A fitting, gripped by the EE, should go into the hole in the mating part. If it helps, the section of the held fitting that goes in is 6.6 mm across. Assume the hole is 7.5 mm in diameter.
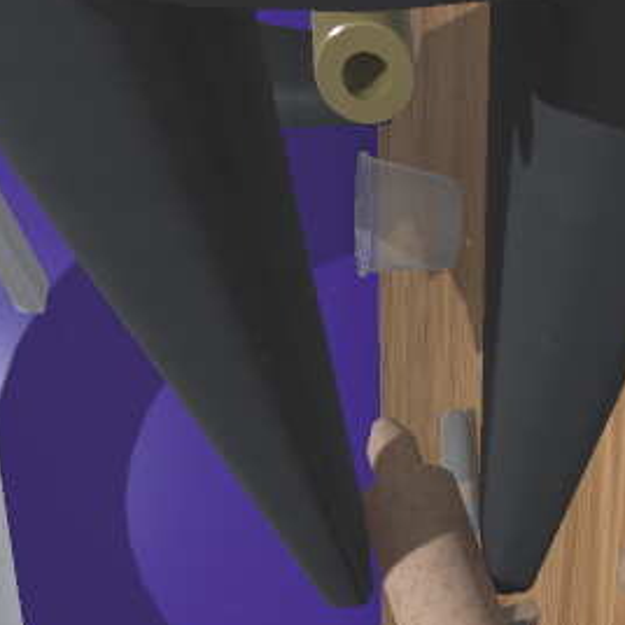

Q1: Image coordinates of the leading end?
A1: [384, 424]
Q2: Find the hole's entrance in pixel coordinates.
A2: [366, 77]
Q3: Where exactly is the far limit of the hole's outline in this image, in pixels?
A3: [368, 101]
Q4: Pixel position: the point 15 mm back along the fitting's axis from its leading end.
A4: [417, 522]
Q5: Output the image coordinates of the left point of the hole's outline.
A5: [341, 76]
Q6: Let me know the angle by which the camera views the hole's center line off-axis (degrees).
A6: 36
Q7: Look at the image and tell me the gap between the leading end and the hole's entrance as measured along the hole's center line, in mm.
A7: 63
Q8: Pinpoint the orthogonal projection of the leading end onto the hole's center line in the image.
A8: [394, 429]
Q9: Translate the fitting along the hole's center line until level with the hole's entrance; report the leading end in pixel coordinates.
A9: [356, 70]
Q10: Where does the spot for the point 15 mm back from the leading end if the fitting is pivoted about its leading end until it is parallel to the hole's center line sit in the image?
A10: [392, 526]
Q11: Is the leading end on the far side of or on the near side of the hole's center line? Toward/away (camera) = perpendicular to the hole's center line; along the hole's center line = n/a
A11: Near side
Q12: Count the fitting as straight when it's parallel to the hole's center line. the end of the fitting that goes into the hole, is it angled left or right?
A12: left
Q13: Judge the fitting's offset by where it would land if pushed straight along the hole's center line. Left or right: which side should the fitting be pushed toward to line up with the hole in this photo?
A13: right
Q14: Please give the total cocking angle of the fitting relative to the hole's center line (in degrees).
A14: 12
